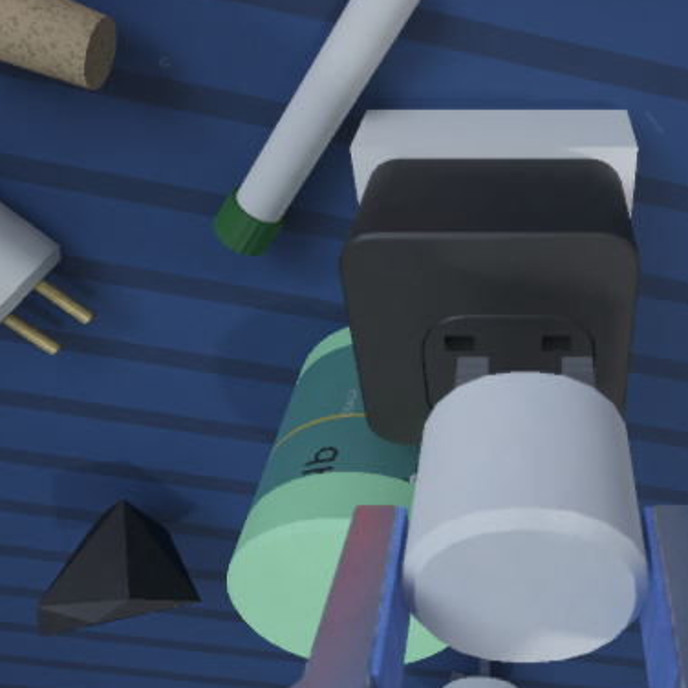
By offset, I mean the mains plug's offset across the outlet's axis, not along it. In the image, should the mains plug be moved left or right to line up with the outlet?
Left

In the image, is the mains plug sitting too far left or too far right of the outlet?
Right

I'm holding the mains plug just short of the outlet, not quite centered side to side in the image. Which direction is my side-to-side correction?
Leftward.

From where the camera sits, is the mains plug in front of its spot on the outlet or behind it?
in front

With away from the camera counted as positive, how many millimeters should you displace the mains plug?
2.8 mm
